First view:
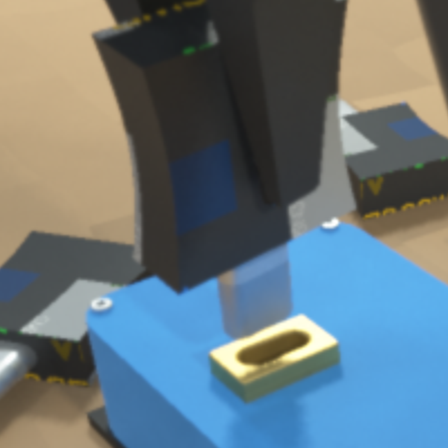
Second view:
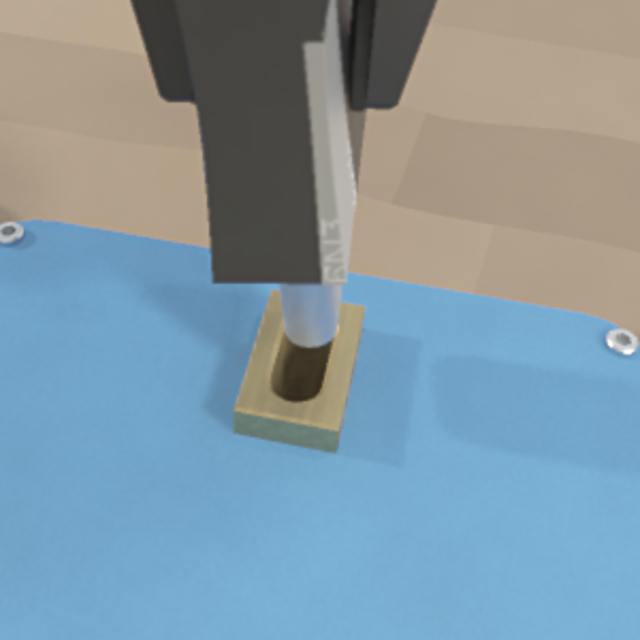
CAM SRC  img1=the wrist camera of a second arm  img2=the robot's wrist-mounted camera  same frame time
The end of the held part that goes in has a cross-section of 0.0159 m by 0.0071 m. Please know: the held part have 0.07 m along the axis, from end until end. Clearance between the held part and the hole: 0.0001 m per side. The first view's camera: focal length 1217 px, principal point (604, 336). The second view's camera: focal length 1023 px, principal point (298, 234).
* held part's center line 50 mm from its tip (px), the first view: (236, 115)
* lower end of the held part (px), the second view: (314, 308)
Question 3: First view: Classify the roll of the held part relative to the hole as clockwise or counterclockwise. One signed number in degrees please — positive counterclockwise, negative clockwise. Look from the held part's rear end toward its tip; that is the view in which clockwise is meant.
5.1
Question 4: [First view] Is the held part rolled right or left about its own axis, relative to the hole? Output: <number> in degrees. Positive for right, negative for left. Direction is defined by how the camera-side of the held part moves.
5.1
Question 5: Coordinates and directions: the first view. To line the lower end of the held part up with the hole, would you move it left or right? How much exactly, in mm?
right, 2.4 mm
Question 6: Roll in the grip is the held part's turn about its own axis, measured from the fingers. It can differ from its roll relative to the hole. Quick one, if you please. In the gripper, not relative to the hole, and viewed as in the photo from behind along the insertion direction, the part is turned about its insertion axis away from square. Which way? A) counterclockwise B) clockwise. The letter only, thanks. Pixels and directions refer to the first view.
B
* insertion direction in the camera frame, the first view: [-0.05, 0.83, 0.55]
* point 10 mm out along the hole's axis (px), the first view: (269, 307)
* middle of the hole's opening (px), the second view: (303, 353)
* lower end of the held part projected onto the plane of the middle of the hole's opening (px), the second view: (312, 343)
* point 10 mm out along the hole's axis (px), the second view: (306, 305)
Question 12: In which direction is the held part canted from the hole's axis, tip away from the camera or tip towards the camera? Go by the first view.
away
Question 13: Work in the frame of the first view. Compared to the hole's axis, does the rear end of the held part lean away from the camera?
no
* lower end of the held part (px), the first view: (258, 320)
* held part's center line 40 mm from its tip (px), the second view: (287, 49)
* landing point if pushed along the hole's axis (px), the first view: (262, 349)
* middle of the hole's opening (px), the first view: (274, 347)
